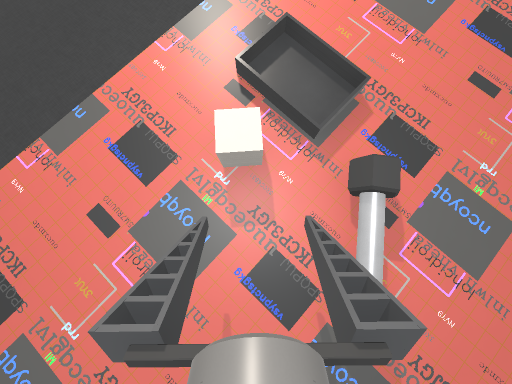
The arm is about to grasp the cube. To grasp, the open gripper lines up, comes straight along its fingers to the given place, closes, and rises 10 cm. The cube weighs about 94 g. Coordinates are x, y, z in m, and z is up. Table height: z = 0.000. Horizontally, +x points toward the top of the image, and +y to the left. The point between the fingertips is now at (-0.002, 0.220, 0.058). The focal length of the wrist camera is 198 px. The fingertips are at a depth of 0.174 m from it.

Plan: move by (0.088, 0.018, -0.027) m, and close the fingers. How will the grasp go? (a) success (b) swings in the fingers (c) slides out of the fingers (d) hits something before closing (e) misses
a
